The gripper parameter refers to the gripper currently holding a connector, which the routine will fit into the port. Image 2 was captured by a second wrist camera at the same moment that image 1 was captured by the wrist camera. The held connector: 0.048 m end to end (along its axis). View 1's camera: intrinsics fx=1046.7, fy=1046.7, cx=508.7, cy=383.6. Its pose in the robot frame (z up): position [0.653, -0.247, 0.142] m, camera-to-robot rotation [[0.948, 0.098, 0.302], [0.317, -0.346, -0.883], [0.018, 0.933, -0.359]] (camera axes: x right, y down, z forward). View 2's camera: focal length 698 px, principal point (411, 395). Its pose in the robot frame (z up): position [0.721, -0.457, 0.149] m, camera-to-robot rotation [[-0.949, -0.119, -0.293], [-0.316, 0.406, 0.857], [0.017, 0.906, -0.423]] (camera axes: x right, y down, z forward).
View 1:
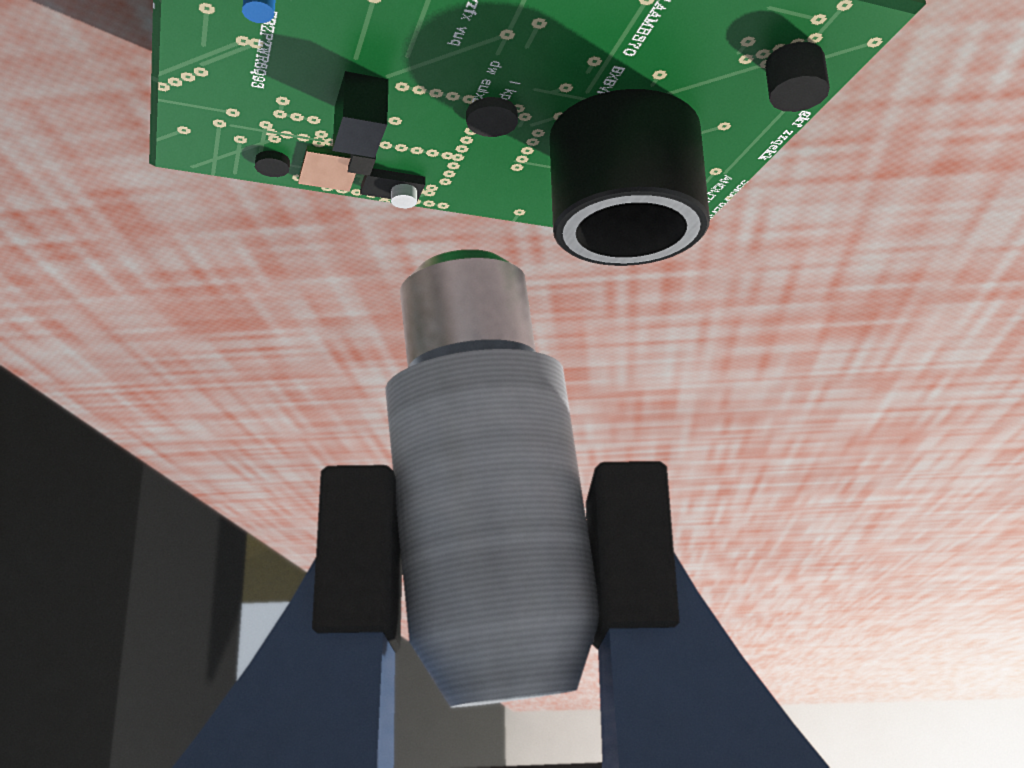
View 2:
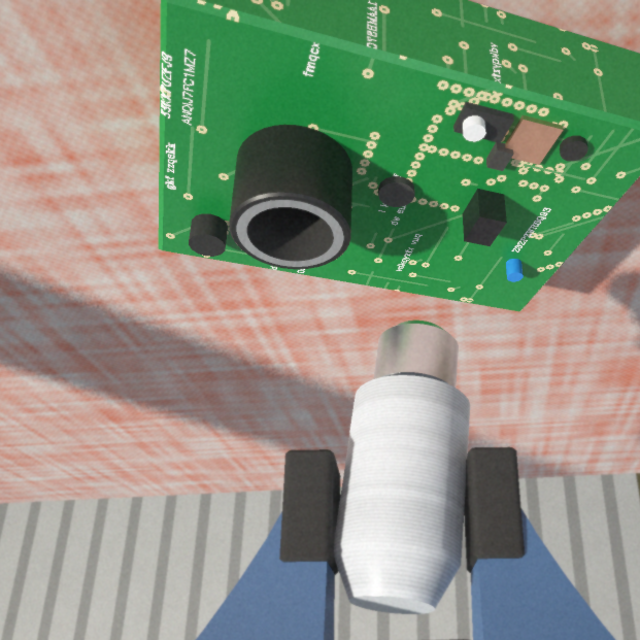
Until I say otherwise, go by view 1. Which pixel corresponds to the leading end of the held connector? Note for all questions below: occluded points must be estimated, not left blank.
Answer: (460, 269)

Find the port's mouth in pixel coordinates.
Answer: (631, 231)

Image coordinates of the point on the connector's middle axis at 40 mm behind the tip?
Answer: (503, 616)

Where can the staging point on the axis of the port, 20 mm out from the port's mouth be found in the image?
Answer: (640, 370)

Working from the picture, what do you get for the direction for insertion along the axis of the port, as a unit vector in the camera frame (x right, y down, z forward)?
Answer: [-0.02, -0.93, 0.36]

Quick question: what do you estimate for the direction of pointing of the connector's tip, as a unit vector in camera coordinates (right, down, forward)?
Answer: [-0.13, -0.94, 0.32]

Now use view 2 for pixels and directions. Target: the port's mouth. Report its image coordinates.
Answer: (290, 235)

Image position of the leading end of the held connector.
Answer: (419, 335)

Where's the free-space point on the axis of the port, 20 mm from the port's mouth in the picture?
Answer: (283, 336)

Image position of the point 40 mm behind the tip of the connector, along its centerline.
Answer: (397, 551)

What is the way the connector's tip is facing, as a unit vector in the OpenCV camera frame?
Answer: [0.09, -0.88, 0.46]

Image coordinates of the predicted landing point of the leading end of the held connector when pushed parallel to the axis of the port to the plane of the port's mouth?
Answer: (418, 279)

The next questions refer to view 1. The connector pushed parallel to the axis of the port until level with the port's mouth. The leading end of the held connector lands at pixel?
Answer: (460, 177)

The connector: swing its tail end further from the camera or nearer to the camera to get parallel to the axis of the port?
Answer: Nearer

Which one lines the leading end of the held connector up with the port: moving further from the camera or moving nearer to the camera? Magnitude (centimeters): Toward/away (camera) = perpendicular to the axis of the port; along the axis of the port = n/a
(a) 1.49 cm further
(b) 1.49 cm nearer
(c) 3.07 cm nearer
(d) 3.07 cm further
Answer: a

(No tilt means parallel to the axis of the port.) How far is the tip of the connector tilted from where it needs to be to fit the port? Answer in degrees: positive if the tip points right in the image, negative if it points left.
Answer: -6°

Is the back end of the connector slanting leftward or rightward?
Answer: It slants rightward.

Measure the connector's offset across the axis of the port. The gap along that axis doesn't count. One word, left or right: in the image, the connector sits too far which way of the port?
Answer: left
